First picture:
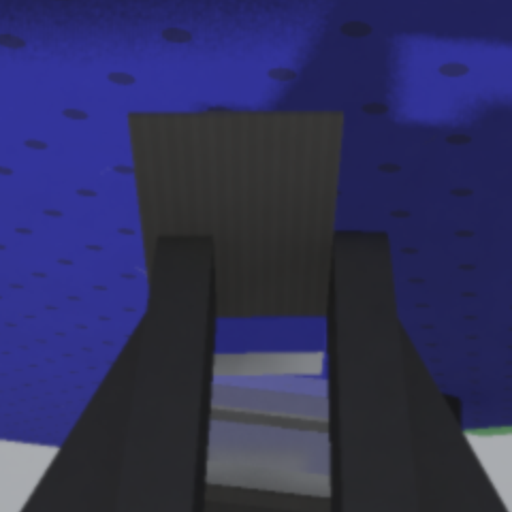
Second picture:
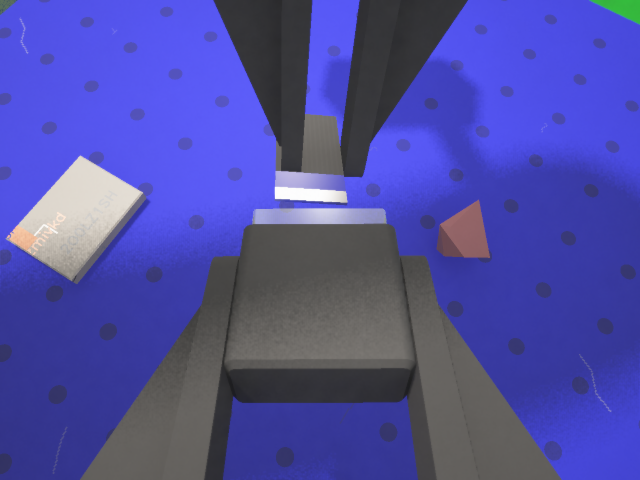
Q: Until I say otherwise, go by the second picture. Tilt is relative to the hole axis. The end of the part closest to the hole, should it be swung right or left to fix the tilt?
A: It should be swung left.

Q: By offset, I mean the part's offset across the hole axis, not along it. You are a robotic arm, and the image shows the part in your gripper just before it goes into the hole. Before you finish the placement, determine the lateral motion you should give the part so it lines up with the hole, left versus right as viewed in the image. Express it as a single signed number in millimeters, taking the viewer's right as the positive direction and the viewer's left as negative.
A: +1.9 mm

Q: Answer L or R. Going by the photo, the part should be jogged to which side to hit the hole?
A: R
